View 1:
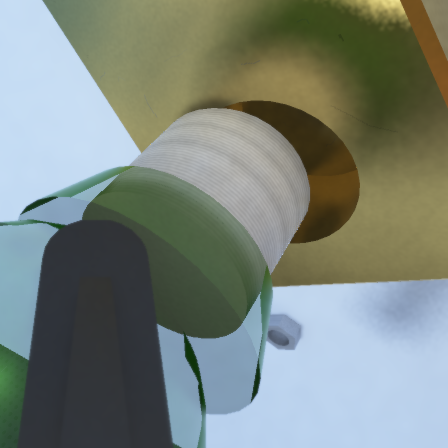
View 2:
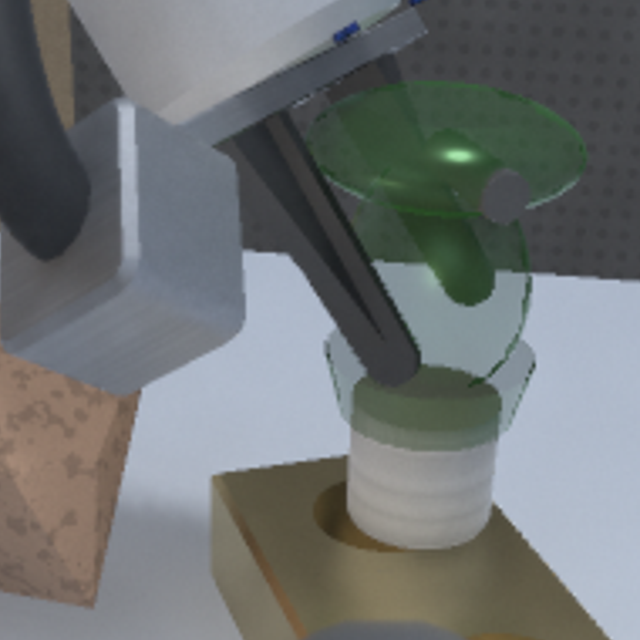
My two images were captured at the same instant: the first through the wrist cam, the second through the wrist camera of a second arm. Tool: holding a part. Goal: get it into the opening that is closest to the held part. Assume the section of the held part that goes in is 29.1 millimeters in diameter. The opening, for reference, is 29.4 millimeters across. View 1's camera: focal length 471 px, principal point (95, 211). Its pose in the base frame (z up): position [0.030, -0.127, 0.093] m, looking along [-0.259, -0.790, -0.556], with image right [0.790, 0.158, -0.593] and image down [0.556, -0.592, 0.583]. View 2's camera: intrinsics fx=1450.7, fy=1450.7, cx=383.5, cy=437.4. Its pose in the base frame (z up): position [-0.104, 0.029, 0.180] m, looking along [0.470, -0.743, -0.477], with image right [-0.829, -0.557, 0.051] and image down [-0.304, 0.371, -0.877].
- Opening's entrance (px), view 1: (266, 177)
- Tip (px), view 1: (230, 176)
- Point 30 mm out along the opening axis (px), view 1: (183, 294)
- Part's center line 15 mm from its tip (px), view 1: (191, 225)
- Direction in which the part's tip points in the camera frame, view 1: [0.59, -0.59, 0.55]
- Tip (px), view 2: (418, 512)
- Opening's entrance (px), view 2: (384, 512)
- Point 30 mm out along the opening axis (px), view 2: (392, 379)
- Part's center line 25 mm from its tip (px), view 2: (426, 402)
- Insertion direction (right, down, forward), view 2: [-0.05, 0.88, 0.48]
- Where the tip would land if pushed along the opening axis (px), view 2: (418, 513)
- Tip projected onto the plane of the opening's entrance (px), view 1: (231, 175)
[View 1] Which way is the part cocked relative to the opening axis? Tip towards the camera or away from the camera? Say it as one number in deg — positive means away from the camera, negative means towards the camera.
0
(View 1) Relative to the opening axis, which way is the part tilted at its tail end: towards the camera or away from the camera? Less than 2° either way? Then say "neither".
neither
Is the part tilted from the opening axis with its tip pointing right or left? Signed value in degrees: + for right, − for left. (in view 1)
0
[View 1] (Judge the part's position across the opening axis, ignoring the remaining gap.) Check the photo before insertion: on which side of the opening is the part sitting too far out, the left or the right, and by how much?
The left, 5.2 mm
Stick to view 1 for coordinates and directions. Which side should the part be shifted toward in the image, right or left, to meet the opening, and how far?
Right, 5.2 mm
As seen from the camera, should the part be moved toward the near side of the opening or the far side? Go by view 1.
near
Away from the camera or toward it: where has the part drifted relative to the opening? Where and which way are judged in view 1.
Away from it
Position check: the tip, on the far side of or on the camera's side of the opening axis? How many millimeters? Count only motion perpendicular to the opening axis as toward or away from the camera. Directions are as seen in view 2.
0.5 mm to the far side
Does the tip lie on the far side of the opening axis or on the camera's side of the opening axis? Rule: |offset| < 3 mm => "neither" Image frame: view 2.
neither
